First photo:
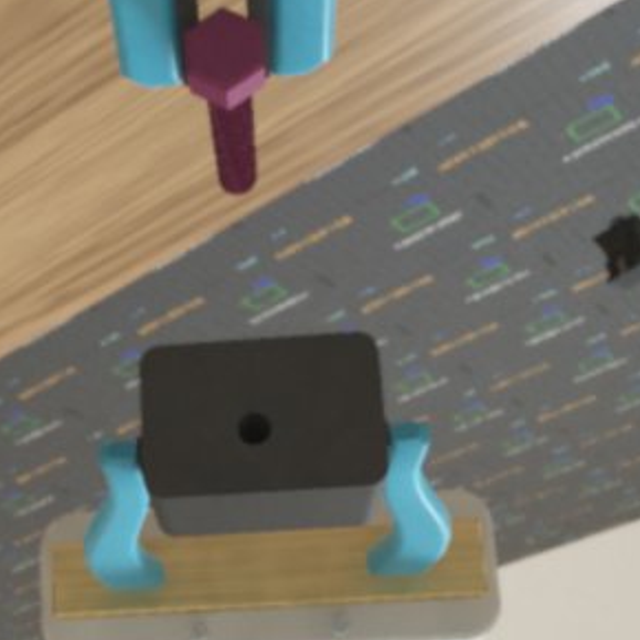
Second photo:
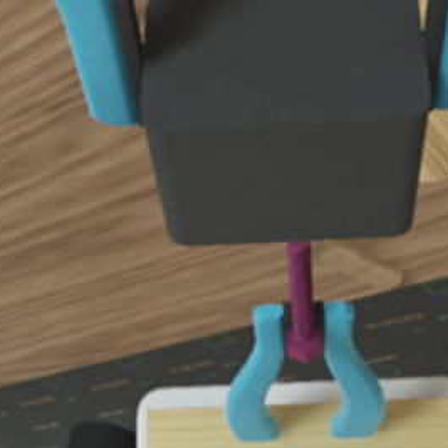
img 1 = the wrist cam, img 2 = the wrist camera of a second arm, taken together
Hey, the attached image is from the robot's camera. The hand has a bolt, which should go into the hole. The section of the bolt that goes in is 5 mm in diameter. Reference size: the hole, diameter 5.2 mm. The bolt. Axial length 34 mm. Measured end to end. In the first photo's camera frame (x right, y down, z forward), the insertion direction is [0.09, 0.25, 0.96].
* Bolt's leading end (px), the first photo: [237, 177]
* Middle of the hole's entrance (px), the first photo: [254, 428]
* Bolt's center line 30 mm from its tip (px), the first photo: [225, 63]
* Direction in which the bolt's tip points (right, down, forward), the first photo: [0.11, 0.10, 0.99]
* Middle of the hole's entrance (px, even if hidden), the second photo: [296, 188]
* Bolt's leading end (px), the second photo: [298, 240]
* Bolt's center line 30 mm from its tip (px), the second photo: [304, 339]
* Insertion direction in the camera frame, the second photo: [-0.04, -0.42, -0.91]
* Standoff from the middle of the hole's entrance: 38.7 mm
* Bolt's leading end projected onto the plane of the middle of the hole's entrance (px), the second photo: [294, 91]
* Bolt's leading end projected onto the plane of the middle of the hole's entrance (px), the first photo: [244, 308]

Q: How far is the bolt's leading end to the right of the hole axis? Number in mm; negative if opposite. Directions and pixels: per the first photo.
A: -0.6

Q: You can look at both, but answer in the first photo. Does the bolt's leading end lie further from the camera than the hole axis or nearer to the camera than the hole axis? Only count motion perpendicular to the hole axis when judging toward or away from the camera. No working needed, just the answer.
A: Further

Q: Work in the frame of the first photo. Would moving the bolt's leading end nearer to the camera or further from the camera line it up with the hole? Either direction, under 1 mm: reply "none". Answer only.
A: Nearer

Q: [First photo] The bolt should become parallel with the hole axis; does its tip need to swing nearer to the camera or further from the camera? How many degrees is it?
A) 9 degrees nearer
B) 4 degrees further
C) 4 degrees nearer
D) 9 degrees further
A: A

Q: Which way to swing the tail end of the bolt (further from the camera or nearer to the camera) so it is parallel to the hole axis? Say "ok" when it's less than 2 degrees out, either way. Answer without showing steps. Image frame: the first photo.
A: Further

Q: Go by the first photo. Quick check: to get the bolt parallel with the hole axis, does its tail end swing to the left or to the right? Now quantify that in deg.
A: Right, 1 degree

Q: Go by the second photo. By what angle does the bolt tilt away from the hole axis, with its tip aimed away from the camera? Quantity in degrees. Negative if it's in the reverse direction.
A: 9

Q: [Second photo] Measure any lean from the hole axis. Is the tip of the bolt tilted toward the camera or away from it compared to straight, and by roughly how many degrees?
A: Away from the camera, 9°

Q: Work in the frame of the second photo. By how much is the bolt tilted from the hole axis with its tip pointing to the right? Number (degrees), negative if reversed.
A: -1

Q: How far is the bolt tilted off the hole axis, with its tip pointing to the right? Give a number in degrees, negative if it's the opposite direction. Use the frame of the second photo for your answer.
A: -1
